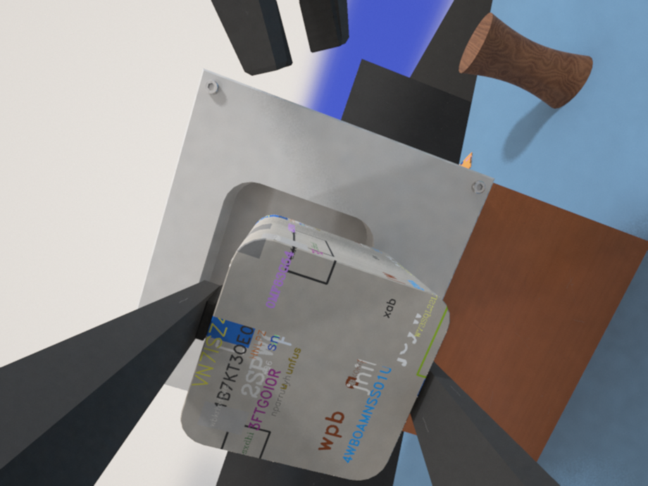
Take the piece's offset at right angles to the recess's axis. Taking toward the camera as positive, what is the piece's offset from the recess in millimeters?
-5.4 mm
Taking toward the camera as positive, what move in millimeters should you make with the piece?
5.4 mm
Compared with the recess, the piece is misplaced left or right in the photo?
Right
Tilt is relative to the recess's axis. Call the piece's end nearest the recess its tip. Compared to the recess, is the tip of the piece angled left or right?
Left.
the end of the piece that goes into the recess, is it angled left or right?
left
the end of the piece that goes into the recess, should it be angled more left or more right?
right
